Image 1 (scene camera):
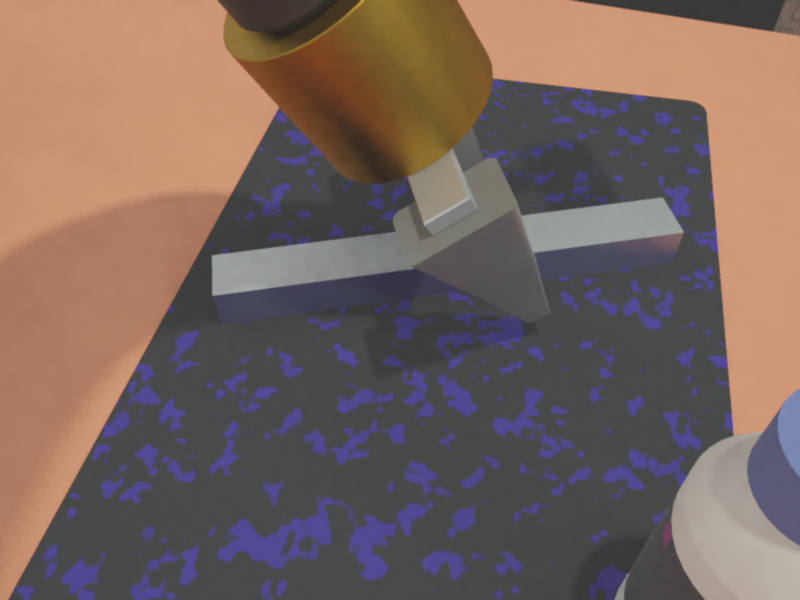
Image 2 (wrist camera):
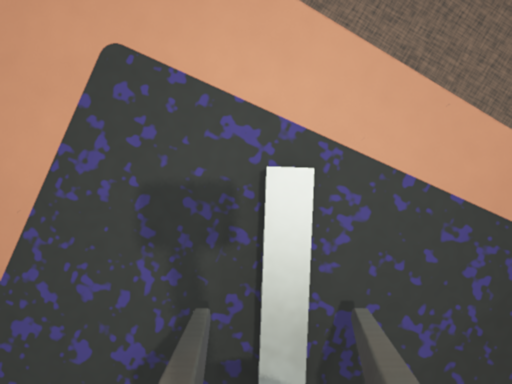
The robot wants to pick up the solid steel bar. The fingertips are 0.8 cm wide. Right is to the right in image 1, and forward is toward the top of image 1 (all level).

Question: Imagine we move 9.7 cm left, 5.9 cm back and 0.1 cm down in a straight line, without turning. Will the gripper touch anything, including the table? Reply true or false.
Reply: true
